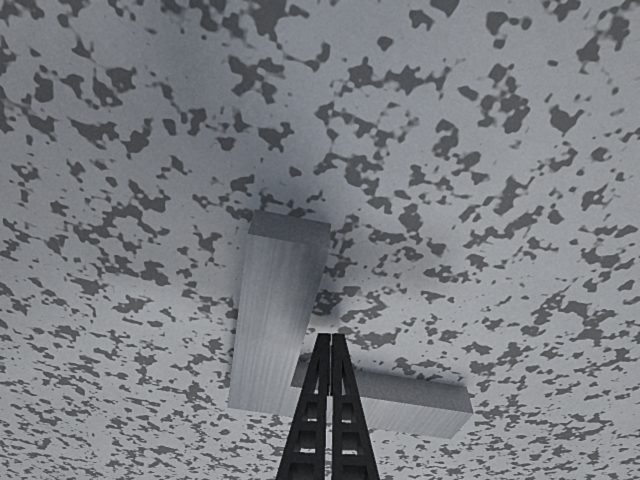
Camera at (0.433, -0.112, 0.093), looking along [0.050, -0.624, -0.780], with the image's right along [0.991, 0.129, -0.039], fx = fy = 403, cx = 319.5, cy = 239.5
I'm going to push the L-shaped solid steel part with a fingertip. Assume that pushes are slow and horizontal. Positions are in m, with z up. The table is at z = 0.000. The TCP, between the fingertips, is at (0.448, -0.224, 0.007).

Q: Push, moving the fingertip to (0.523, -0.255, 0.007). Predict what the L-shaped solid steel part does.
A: It slides along with almost no turn.

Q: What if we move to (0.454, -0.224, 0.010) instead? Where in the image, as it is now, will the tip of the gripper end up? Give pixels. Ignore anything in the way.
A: (348, 348)
